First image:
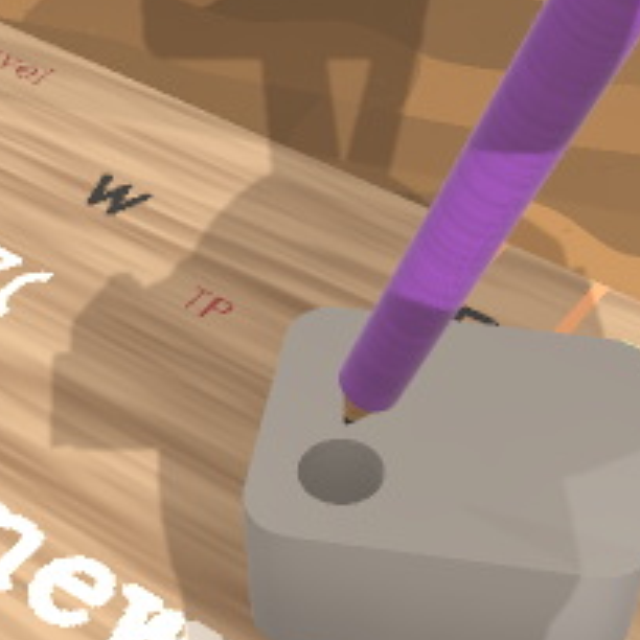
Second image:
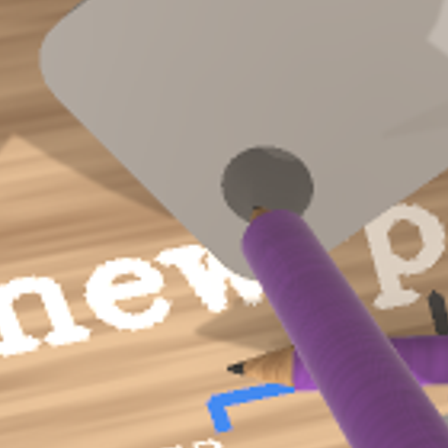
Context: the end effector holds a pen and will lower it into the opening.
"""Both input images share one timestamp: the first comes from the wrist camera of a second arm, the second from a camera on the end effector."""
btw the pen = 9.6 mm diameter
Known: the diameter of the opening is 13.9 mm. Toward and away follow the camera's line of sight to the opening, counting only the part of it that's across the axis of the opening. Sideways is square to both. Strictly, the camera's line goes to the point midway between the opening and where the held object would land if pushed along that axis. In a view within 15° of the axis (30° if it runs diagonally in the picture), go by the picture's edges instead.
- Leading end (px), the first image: (346, 421)
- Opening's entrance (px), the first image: (341, 471)
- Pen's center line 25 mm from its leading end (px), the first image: (398, 337)
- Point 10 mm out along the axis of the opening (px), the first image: (341, 427)
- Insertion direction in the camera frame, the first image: [-0.02, 0.61, 0.79]
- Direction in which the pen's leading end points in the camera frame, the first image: [-0.29, 0.37, 0.88]
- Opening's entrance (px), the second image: (267, 187)
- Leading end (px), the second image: (256, 208)
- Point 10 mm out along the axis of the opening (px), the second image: (257, 214)
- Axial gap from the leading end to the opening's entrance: 10.4 mm
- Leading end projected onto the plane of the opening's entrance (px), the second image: (266, 181)
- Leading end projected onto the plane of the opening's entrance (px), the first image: (345, 467)

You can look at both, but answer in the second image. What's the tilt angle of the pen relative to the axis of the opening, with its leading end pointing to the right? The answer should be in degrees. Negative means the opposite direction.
-19

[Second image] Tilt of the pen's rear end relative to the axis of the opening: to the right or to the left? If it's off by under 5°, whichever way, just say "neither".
Right

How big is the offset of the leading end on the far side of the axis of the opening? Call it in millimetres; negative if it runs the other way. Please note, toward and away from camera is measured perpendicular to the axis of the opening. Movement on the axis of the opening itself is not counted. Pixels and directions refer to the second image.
-1.0

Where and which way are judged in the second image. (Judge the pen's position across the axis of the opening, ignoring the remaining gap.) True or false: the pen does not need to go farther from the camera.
False

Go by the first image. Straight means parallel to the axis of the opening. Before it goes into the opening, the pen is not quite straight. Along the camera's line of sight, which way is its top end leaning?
Toward the camera

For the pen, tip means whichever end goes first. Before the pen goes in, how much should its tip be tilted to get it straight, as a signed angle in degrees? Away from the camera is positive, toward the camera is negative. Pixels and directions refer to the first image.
-15°

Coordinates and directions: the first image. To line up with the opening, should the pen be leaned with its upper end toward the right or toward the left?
Its upper end should be leaned toward the left.

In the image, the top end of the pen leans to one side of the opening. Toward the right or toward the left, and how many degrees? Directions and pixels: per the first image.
Toward the right, 16°
